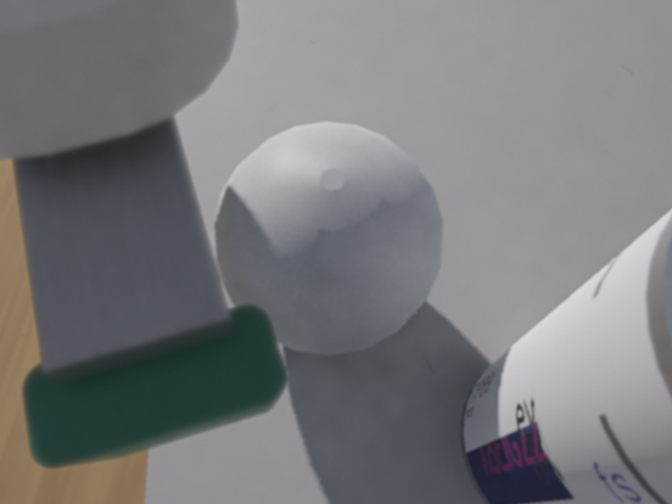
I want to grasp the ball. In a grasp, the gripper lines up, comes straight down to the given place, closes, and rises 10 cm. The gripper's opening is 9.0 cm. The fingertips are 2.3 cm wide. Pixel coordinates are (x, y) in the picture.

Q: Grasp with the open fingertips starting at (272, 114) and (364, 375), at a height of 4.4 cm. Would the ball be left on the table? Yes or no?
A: No
